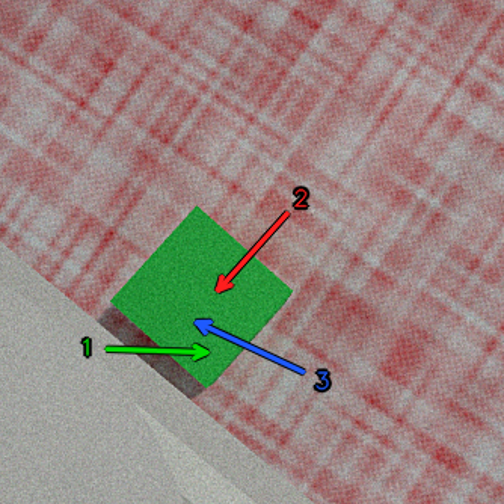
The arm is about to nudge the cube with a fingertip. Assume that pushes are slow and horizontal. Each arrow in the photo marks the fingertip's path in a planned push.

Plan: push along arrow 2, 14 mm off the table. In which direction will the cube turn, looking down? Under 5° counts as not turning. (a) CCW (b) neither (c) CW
b
